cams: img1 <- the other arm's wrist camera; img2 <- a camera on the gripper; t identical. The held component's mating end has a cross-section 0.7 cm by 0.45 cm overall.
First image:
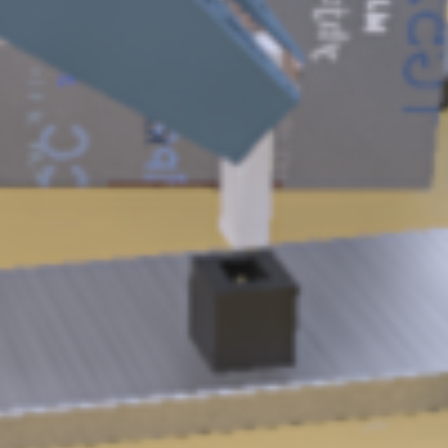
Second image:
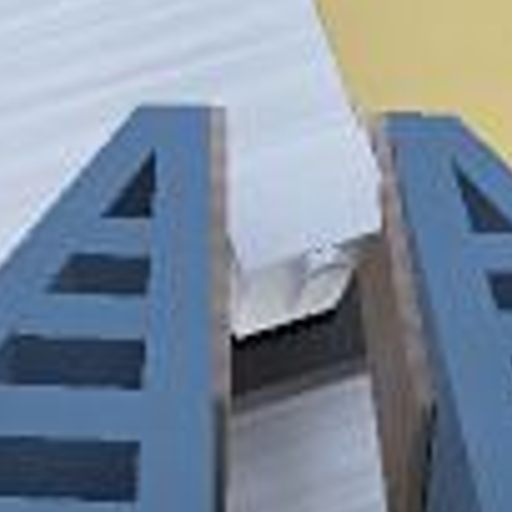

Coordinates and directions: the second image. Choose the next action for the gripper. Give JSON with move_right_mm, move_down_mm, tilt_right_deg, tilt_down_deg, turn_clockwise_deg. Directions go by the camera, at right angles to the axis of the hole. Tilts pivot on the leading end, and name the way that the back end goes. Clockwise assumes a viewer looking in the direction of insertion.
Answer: {"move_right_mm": 0.1, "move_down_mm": -0.1, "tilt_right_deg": 0, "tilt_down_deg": 0, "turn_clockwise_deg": 0}

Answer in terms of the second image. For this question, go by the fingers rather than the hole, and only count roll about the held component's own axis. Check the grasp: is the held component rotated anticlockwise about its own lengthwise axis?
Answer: yes
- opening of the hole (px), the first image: (243, 270)
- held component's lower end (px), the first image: (244, 239)
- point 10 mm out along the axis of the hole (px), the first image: (247, 194)
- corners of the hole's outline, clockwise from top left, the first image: (215, 261), (255, 257), (272, 279), (231, 283)
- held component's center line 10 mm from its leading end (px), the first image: (247, 161)
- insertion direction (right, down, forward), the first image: [0.05, 0.85, 0.53]
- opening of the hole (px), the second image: (272, 297)
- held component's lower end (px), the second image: (275, 288)
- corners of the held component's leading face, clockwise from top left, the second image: (213, 270), (314, 238), (337, 306), (234, 339)
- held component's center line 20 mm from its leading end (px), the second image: (297, 220)
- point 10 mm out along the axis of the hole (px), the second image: (281, 268)
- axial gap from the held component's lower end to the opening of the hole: 4 mm
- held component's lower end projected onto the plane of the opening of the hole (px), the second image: (271, 299)
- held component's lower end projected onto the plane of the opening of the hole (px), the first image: (242, 270)
